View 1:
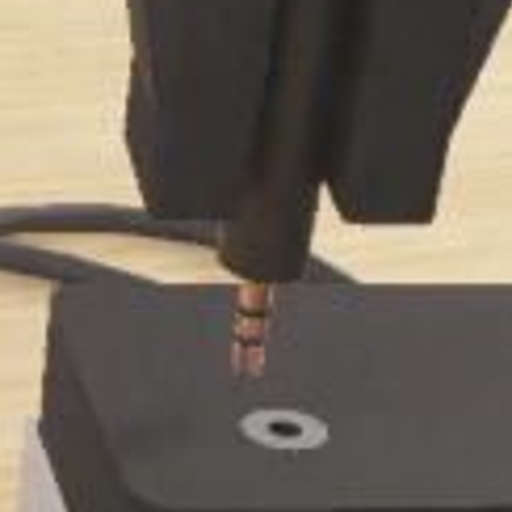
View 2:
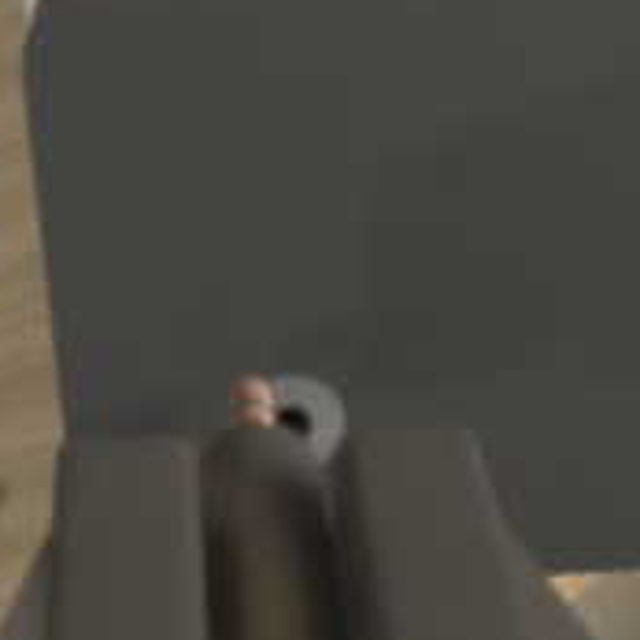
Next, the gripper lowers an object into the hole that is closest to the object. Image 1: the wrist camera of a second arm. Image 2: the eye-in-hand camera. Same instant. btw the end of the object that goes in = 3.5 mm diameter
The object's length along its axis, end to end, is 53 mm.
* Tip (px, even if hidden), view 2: (247, 391)
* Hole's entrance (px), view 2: (290, 425)
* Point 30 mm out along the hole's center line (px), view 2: (321, 588)
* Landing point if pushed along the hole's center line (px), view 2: (245, 371)
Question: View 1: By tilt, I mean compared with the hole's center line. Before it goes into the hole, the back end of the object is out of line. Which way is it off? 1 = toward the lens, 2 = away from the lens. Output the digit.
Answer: 1
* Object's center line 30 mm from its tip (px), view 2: (268, 592)
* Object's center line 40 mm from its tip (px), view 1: (297, 38)
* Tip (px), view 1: (244, 371)
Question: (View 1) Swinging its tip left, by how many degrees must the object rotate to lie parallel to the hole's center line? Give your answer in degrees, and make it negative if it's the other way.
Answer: -1
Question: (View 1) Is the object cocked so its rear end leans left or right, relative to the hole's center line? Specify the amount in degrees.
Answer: Right, 1°
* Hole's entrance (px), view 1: (284, 429)
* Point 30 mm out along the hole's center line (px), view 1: (321, 175)
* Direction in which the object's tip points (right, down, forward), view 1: [-0.09, 0.81, 0.58]
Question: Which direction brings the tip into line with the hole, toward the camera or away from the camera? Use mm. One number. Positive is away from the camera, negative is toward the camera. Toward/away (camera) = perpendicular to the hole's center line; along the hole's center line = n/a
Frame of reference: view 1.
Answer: -4
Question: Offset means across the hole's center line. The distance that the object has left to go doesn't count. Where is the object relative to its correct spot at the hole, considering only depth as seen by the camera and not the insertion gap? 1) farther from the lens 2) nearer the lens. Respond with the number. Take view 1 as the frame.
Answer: 1
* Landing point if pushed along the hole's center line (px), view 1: (239, 406)
